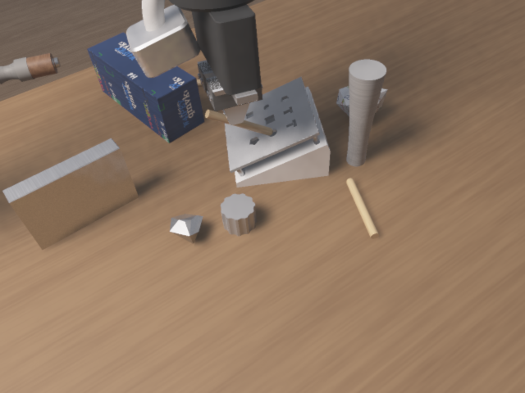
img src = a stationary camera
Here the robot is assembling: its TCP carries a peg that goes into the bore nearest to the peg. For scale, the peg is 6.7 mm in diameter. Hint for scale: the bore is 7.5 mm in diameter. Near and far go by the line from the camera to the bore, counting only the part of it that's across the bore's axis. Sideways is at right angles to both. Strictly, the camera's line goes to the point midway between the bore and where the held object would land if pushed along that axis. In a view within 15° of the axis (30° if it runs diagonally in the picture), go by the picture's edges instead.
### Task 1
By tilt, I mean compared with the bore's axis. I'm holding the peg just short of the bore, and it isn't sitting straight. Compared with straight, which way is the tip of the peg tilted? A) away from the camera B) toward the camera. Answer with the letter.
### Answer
A
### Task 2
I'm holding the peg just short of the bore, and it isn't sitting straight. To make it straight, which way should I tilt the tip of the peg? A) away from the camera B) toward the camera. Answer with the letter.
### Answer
B
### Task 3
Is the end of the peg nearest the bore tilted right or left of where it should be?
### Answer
right
